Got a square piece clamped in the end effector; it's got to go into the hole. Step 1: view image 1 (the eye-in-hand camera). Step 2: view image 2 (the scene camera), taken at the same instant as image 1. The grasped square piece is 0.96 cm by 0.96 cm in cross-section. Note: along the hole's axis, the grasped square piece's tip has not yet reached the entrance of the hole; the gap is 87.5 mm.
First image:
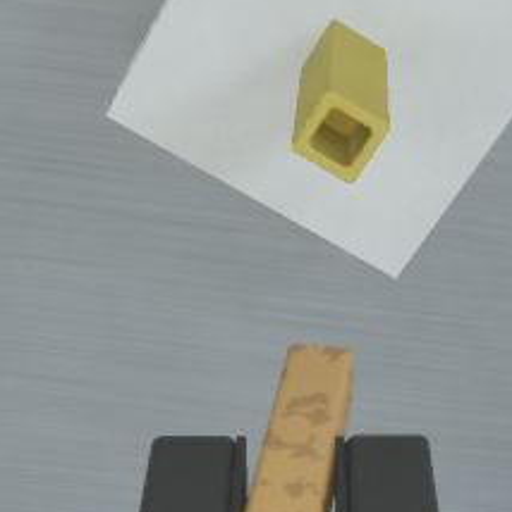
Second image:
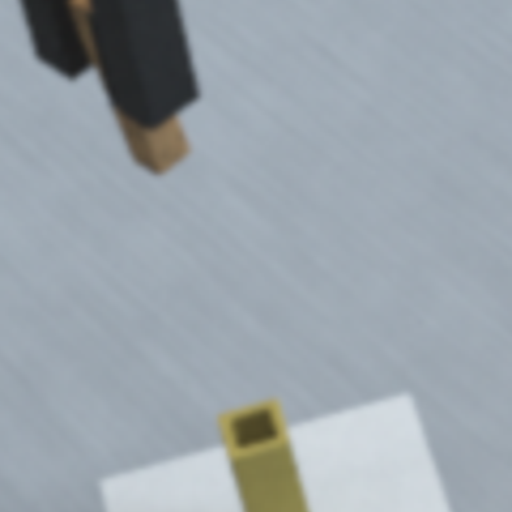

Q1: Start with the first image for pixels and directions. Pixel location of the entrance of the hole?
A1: (340, 138)

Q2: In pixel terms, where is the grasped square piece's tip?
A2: (321, 371)

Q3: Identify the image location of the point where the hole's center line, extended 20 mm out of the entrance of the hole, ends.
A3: (338, 178)

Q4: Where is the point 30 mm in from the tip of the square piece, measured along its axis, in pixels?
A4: (292, 497)

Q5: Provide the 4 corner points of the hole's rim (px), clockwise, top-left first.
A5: (332, 106), (374, 131), (348, 170), (306, 146)

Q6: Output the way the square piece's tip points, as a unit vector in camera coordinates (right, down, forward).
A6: [0.11, -0.56, 0.82]

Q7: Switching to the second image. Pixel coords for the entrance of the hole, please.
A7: (253, 427)

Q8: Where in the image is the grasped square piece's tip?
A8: (163, 157)

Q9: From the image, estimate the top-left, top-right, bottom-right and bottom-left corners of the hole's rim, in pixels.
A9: (228, 418), (269, 406), (278, 436), (236, 448)

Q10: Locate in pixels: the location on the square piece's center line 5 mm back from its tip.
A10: (155, 139)

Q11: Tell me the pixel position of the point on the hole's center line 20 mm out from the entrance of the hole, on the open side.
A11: (236, 370)

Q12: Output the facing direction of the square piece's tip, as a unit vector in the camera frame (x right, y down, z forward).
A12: [0.18, 0.68, 0.71]

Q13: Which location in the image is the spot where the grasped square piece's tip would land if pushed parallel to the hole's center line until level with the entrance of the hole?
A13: (242, 429)

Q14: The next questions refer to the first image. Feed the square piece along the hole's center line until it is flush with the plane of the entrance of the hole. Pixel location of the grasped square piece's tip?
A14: (332, 148)

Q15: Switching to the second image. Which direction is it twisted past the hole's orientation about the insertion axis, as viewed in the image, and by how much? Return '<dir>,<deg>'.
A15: counterclockwise,31

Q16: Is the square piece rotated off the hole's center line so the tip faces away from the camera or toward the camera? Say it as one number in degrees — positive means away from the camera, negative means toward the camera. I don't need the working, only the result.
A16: -4

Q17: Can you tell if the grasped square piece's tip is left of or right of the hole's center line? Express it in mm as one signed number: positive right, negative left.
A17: -2

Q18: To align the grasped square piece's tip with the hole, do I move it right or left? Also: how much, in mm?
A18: right, 2 mm

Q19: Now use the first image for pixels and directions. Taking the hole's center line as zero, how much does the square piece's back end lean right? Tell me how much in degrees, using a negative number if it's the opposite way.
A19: -5

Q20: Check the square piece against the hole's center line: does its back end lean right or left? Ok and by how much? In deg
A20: left, 5°
